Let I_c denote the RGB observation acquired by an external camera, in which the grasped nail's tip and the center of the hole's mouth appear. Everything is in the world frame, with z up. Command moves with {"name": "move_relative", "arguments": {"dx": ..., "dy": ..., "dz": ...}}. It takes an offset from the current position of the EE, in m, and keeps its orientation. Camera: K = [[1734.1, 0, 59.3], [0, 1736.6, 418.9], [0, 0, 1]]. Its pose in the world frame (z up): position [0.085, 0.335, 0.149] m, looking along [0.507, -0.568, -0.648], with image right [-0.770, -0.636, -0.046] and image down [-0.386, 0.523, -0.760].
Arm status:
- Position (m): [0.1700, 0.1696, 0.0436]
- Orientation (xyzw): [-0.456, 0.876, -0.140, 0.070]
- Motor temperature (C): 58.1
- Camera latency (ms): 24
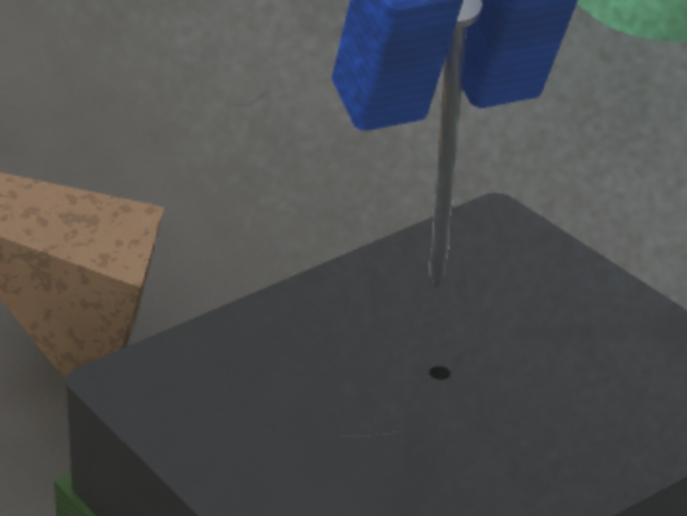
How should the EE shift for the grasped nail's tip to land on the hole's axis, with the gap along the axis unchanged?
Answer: {"name": "move_relative", "arguments": {"dx": -0.0029, "dy": 0.0018, "dz": 0.0000}}
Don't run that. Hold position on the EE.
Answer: {"name": "move_relative", "arguments": {"dx": 0.0000, "dy": 0.0000, "dz": 0.0000}}
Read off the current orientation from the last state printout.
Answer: [-0.456, 0.876, -0.140, 0.070]
